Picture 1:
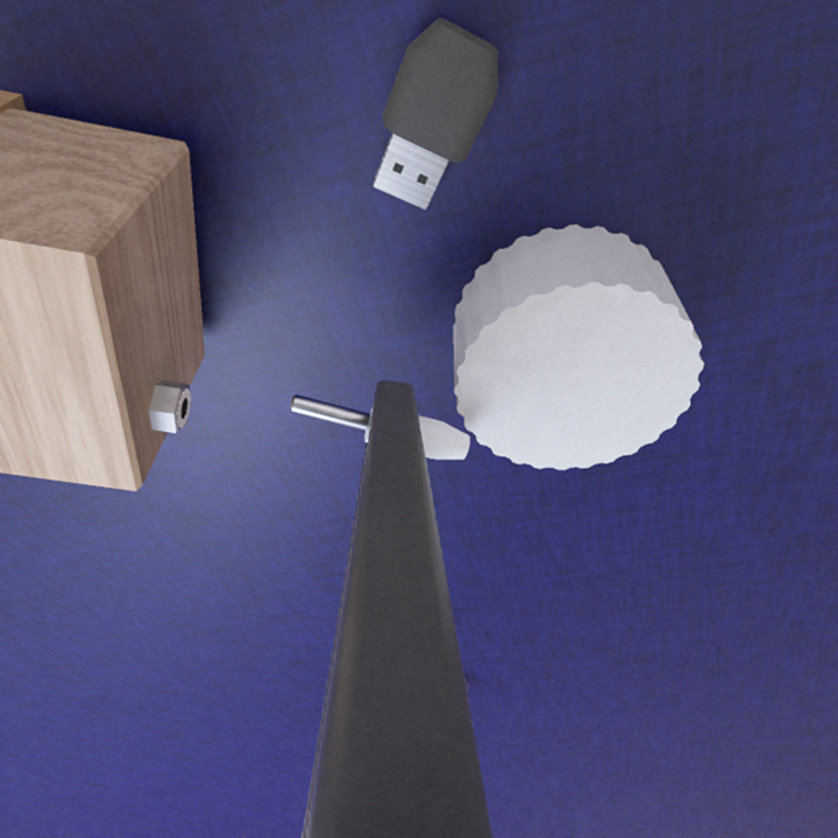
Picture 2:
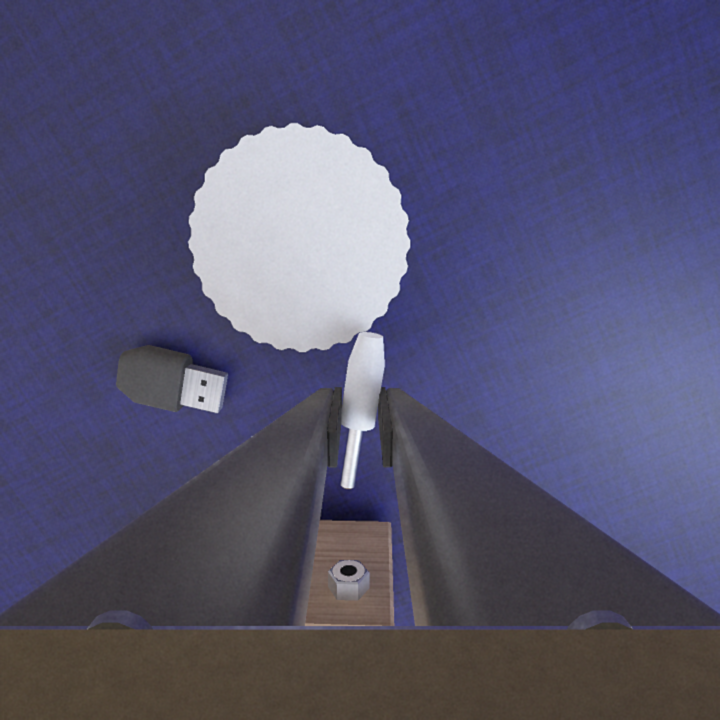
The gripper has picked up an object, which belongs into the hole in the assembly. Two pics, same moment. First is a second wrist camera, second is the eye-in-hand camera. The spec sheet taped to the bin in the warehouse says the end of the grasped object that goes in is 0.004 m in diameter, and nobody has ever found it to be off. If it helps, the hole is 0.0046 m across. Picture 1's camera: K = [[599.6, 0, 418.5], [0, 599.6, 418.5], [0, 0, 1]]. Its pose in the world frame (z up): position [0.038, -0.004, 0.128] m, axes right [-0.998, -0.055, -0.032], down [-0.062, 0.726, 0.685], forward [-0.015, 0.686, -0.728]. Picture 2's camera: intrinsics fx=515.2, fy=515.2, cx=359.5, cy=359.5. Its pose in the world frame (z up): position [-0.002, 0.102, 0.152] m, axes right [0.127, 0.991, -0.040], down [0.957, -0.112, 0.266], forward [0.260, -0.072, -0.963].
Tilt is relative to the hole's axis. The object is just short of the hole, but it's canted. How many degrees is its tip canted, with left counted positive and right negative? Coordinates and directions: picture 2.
+8°
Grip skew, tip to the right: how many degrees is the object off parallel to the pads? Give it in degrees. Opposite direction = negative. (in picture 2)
-8
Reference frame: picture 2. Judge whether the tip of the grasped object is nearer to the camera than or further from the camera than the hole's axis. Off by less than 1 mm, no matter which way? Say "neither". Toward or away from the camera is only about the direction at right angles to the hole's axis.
further
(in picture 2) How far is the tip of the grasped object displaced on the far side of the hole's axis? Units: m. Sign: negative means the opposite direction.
0.0062
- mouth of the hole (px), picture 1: [184, 408]
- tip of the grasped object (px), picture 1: [291, 402]
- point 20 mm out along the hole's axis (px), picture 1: [280, 422]
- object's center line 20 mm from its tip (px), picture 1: [378, 424]
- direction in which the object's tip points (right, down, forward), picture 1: [-0.95, -0.25, -0.21]
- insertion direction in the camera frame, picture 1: [-0.98, -0.15, -0.10]
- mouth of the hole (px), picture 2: [348, 570]
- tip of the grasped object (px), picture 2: [347, 486]
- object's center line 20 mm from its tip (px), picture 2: [358, 415]
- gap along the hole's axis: 0.0211 m
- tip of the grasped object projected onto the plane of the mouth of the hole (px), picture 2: [347, 555]
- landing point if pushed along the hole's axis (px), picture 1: [193, 387]
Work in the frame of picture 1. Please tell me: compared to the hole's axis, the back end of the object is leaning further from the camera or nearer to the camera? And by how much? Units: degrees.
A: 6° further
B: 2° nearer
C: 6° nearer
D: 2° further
A
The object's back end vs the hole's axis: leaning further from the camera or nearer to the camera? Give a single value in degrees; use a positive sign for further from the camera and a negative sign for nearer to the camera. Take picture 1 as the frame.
6
